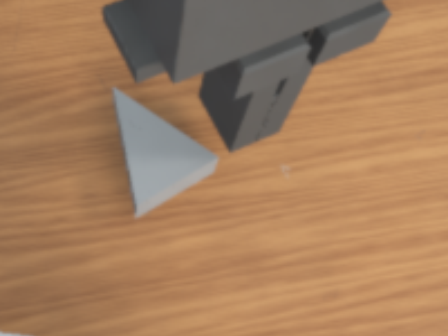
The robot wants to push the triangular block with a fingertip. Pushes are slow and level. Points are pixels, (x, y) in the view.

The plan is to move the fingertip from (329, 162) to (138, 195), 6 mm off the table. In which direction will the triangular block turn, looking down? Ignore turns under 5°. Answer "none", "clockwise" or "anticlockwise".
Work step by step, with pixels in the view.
In the view, it goes mostly left.
The center of mass is at (154, 156).
The push's line passes below the center of mass.
Pushing left, below the center of mass, turns it clockwise.
Answer: clockwise
